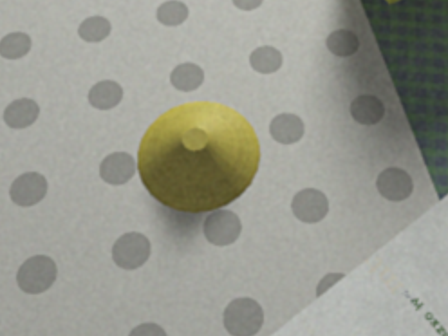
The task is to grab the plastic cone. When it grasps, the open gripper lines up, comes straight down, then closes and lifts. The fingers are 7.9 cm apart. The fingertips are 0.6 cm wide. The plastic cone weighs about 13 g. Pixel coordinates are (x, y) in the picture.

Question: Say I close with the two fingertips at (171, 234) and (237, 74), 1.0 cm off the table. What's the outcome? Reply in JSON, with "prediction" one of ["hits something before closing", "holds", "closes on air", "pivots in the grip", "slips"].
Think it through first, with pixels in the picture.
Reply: Way in: clear.
The fingers overlap it by 0.5 cm from their tips.
They meet a corner or a slope.
That's too steep for friction to hold.
Answer: {"prediction": "slips"}
